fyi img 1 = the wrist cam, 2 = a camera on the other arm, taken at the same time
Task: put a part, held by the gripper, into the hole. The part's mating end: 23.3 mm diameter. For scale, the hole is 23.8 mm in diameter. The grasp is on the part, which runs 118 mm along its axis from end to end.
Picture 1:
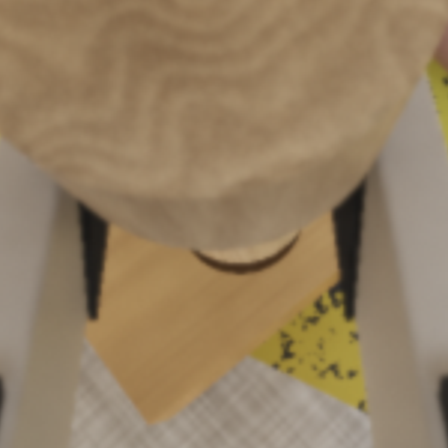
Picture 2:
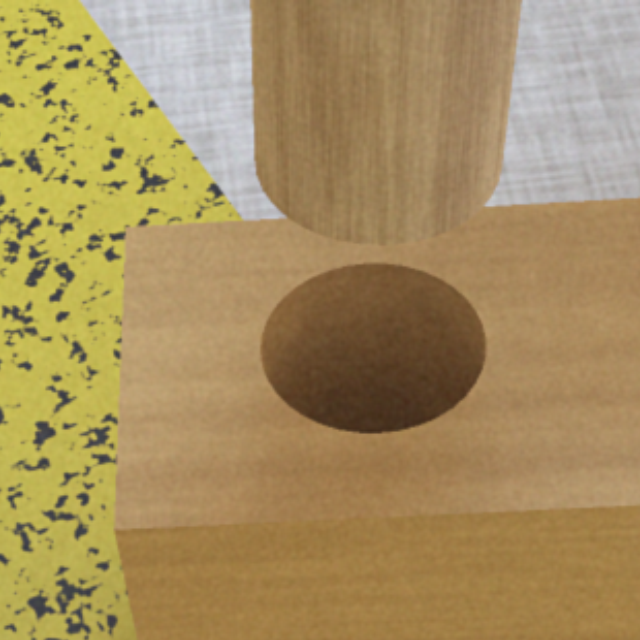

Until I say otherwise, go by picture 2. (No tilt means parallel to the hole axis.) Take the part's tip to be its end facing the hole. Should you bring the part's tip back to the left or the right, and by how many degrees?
The right, 2°
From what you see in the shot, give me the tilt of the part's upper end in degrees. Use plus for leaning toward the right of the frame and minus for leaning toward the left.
2°
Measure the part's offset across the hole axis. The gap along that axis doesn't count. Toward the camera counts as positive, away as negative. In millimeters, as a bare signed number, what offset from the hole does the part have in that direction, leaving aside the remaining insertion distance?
-0.9
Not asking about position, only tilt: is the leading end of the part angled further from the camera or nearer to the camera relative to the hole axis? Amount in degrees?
nearer, 1 deg
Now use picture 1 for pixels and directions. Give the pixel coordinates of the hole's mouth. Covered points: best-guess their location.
(239, 208)
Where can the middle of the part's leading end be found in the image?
(238, 189)
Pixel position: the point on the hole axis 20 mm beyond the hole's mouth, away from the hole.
(239, 189)
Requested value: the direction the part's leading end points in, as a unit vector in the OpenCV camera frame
[0.04, 0.29, 0.96]
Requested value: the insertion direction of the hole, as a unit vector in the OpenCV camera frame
[0.02, 0.32, 0.95]
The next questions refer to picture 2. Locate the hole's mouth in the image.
(372, 345)
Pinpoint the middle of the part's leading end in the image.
(377, 157)
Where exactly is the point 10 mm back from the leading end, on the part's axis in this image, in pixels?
(381, 73)
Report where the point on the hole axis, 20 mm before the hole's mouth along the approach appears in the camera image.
(371, 208)
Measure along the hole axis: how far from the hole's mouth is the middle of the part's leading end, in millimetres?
25.7 mm
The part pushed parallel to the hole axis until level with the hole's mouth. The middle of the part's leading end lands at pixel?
(379, 338)
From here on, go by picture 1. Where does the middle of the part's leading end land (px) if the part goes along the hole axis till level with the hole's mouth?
(239, 214)
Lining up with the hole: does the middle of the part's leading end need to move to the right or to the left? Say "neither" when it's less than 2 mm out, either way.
neither
